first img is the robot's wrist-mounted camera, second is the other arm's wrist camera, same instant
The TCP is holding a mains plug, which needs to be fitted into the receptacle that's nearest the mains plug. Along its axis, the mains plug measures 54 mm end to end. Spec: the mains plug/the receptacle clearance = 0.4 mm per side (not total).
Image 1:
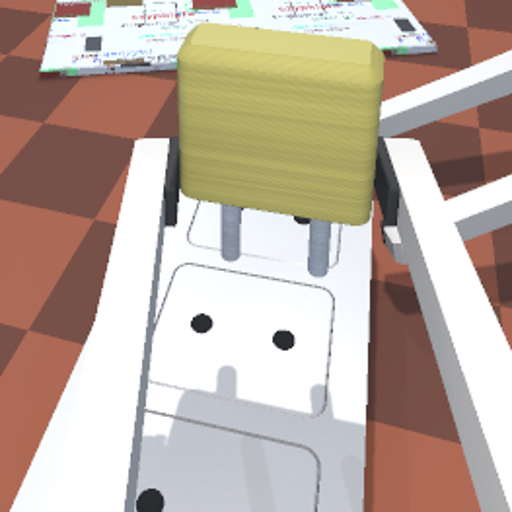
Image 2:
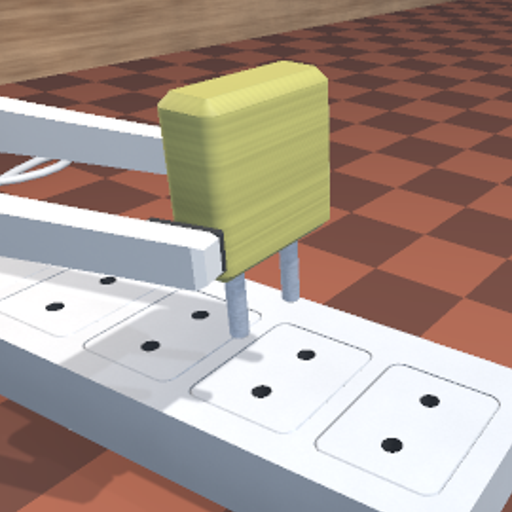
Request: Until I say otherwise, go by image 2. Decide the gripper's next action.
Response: Shift the mains plug 4 mm to the right and 6 mm away from the viewer. Then slide it straight in.
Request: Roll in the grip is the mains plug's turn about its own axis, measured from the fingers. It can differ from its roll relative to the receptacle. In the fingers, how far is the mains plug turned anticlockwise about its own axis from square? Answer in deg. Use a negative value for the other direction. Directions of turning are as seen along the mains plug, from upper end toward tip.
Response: -12.5
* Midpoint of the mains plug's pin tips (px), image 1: (273, 263)
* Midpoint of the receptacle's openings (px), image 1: (242, 331)
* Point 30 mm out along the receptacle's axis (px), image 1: (243, 227)
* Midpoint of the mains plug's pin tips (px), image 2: (266, 316)
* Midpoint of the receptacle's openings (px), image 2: (284, 372)
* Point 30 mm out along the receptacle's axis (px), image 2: (279, 269)
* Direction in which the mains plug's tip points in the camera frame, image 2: [-0.05, 0.85, 0.53]
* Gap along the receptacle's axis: 21 mm
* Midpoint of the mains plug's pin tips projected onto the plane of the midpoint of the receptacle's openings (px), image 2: (271, 386)
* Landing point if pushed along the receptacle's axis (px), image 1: (271, 334)
